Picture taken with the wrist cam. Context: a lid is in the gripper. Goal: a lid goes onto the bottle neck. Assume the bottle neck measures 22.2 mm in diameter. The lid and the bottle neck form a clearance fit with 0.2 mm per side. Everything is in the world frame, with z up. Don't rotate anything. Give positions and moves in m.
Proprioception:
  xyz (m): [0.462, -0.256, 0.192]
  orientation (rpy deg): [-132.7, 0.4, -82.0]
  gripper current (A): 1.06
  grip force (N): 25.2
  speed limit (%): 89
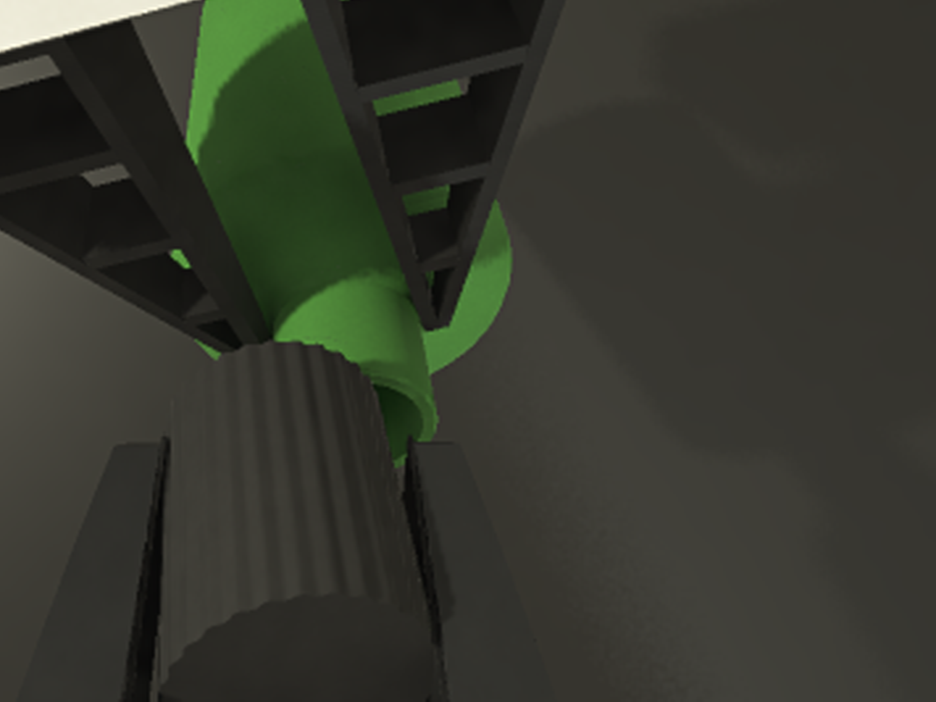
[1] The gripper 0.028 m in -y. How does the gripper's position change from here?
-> [0.000, -0.028, 0.000]
